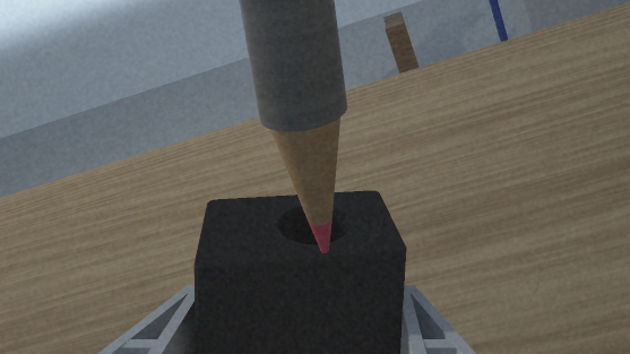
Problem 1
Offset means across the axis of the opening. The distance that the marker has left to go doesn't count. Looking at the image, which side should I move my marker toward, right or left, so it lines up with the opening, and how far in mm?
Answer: Left, 2.5 mm
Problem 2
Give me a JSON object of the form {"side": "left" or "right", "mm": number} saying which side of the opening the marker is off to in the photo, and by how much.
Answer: {"side": "right", "mm": 2.5}
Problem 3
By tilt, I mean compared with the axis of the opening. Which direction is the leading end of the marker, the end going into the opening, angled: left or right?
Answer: right
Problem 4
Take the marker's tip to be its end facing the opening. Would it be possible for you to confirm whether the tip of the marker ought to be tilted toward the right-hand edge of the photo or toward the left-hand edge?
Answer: It ought to be tilted toward the left-hand edge.
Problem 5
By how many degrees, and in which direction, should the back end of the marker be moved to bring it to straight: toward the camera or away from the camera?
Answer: 6°, away from the camera
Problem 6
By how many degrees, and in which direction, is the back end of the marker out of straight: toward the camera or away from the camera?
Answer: 6°, toward the camera
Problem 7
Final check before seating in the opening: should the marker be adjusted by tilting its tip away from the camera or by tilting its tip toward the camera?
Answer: It should be adjusted by tilting its tip 6° toward the camera.
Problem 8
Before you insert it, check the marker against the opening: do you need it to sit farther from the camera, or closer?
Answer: Farther
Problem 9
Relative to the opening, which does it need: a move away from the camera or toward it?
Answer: away
